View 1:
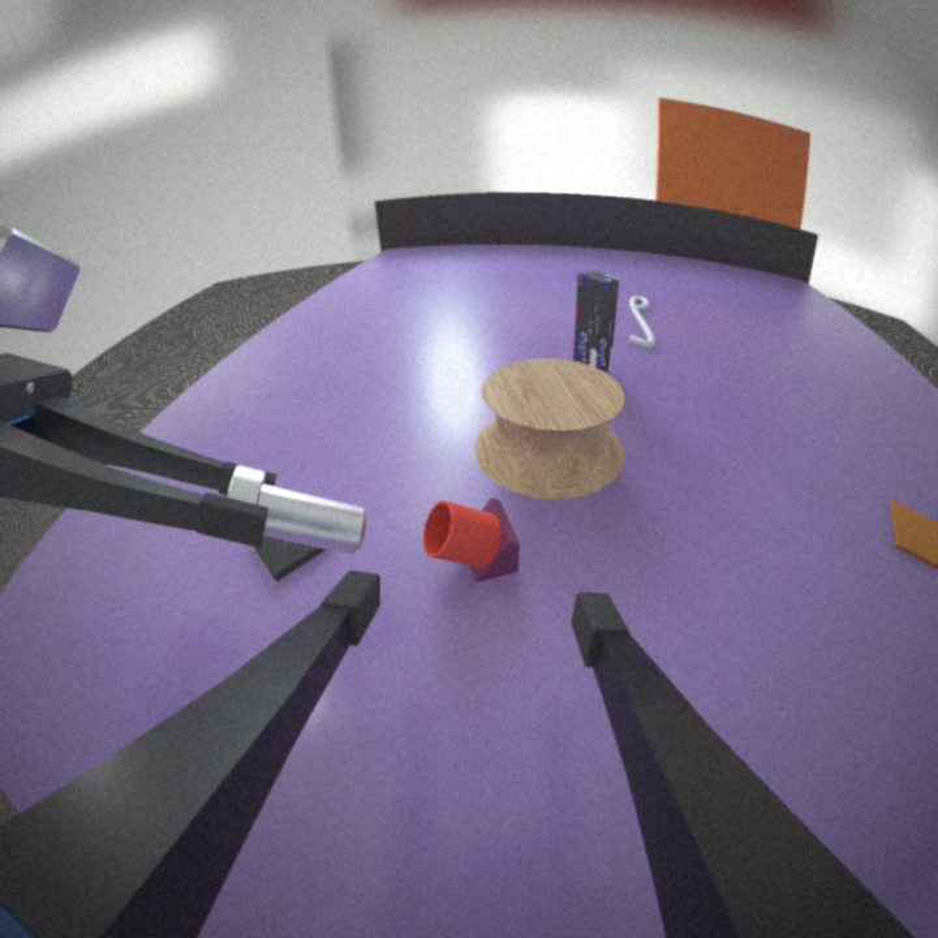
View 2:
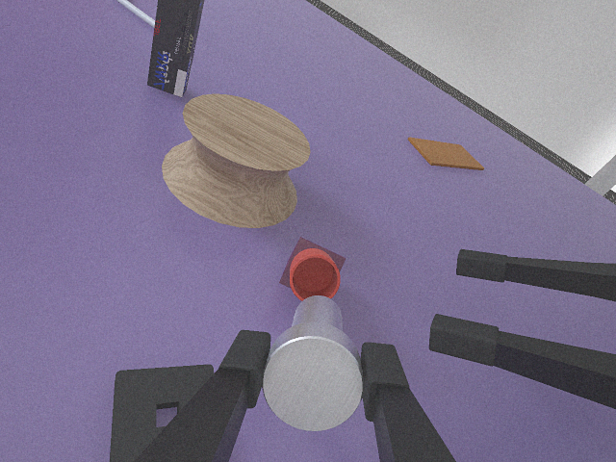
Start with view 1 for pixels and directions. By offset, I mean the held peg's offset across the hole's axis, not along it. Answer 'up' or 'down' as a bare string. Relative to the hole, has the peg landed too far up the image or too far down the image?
down

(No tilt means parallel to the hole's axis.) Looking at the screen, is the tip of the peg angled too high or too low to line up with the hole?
Too high

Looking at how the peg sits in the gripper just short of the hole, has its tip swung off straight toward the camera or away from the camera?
Its tip has swung 6° toward the camera.

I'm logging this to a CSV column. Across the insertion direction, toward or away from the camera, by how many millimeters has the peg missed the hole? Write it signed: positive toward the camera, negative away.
-2.9

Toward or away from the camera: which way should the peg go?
Toward the camera
